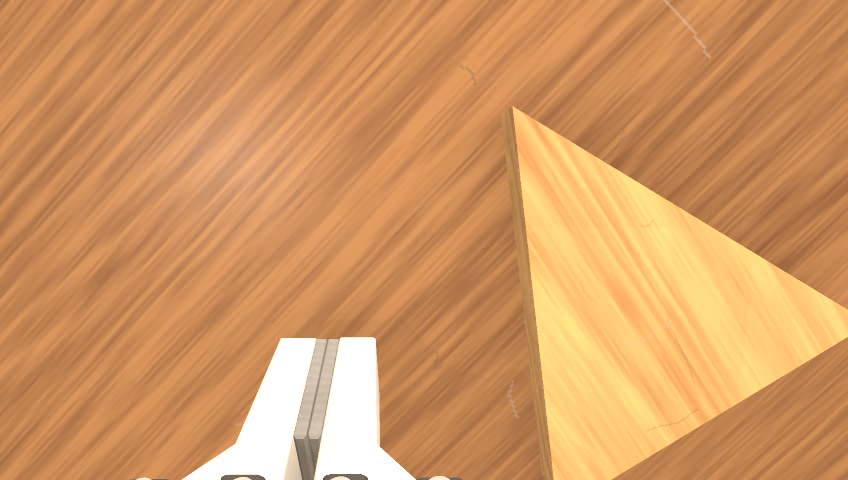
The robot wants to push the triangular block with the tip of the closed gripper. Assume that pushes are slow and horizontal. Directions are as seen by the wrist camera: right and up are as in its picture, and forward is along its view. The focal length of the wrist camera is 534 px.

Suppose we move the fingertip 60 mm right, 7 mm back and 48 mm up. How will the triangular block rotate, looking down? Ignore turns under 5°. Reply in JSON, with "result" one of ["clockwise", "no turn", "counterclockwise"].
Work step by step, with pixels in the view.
The push goes from [331, 367] to [614, 142].
In the view, it goes mostly right.
The center of mass is at [633, 311]. Projected to the push's height, it's at [639, 315].
The push's line passes above the center of mass.
Pushing right, above the center of mass, turns it clockwise.
Answer: {"result": "clockwise"}

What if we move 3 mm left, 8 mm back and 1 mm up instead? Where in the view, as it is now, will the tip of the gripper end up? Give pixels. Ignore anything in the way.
[312, 374]
